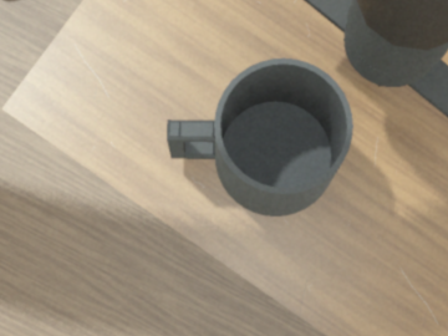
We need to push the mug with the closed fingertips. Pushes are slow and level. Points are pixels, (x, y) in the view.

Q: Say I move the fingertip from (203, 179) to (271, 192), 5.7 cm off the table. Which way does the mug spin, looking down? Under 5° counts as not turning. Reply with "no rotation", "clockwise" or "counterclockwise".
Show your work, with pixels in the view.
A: In the view, it goes mostly right.
The center of mass is at (268, 144). Projected to the push's height, it's at (270, 137).
The push's line passes below the center of mass.
Pushing right, below the center of mass, turns it counterclockwise.
Answer: counterclockwise
